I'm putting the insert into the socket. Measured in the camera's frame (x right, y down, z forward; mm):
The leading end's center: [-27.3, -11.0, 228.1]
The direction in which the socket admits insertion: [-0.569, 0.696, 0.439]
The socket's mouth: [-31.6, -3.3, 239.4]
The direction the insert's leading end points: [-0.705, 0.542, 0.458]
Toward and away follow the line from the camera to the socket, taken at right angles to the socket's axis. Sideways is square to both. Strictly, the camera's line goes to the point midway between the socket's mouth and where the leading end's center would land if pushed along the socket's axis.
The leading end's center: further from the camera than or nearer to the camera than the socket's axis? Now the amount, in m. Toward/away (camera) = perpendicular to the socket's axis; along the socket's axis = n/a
0.0061 m nearer

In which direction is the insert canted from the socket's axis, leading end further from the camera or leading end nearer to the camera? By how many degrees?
3.4° further

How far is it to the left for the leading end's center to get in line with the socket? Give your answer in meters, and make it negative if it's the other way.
-0.0024

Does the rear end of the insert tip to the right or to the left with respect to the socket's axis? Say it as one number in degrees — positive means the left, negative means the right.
-11.3
